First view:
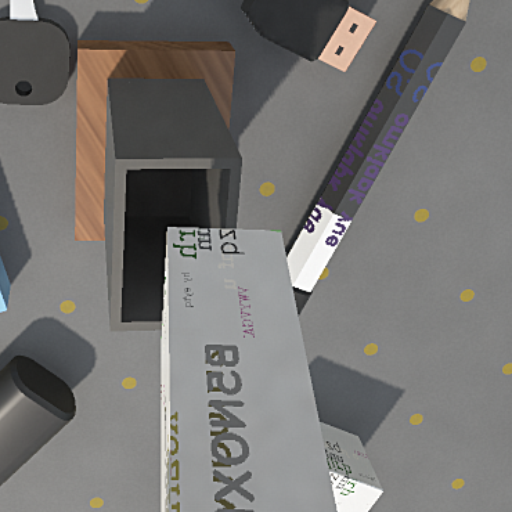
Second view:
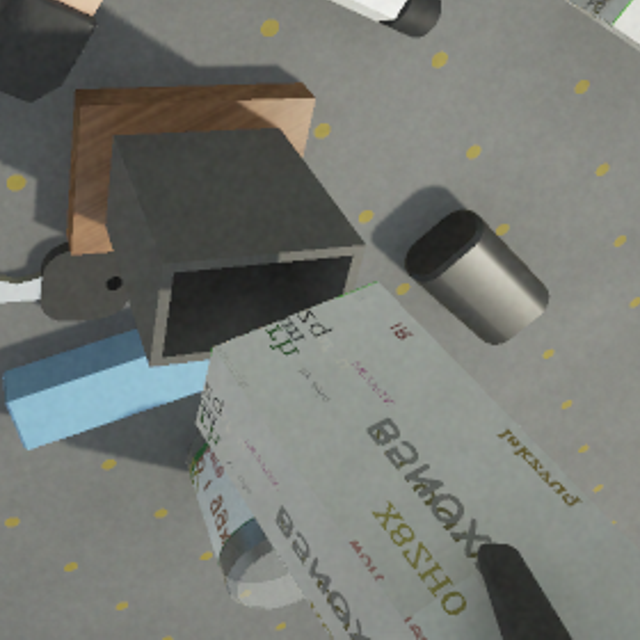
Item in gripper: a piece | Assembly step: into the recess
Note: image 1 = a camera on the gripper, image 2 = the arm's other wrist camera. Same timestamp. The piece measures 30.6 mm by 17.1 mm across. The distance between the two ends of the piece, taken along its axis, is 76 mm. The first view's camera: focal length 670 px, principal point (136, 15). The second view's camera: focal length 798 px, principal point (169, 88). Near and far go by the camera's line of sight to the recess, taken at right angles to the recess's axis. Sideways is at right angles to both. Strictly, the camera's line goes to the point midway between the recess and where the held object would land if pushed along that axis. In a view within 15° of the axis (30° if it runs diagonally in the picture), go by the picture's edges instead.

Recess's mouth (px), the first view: (174, 247)
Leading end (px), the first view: (216, 293)
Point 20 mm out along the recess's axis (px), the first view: (191, 325)
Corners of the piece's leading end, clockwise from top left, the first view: (167, 225), (280, 229), (259, 351), (160, 348)
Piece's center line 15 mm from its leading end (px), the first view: (224, 383)
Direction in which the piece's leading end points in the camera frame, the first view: [0.03, -0.51, 0.86]
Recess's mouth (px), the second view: (257, 306)
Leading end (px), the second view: (287, 349)
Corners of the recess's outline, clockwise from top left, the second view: (173, 272), (353, 255), (331, 336), (161, 357)
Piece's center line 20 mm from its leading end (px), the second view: (375, 461)
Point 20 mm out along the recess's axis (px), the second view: (304, 399)
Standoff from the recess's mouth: 15 mm
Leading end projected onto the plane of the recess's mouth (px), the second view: (254, 284)
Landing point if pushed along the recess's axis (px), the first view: (201, 240)
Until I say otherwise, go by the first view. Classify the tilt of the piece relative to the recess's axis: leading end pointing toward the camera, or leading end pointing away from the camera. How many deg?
13° toward
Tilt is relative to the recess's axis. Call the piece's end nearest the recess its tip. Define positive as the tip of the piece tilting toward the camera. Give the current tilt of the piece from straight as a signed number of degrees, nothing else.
13
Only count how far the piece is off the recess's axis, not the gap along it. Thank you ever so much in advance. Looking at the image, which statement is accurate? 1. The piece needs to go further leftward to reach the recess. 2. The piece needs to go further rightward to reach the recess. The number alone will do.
1
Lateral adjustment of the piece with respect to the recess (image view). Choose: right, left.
Left
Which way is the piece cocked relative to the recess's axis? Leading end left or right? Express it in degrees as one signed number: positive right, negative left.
9
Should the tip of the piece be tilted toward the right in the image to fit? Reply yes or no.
no
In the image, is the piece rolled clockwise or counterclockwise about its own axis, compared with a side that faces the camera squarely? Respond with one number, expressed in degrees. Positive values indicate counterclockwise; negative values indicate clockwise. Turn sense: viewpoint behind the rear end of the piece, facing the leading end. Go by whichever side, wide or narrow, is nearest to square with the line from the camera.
-7
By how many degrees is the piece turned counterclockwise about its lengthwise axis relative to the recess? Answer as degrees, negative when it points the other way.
2
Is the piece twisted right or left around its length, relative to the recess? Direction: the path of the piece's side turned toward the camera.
Left
